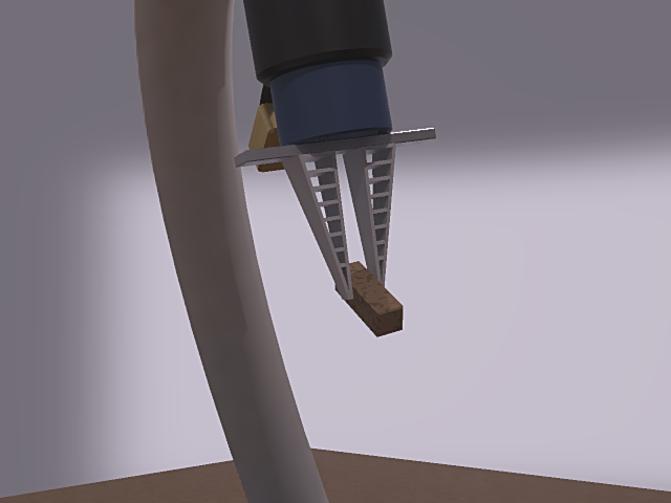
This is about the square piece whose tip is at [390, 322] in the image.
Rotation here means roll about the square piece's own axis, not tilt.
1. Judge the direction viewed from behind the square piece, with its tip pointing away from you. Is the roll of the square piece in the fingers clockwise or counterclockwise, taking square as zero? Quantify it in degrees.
Clockwise, 4 deg
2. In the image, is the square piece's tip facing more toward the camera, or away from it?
Toward
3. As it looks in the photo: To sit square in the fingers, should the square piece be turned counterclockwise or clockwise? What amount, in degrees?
Clockwise, 4 deg
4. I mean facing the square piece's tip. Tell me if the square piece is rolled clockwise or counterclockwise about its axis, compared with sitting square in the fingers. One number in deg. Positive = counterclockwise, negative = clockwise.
4
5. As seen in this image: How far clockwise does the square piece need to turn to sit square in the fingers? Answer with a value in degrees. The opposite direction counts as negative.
4
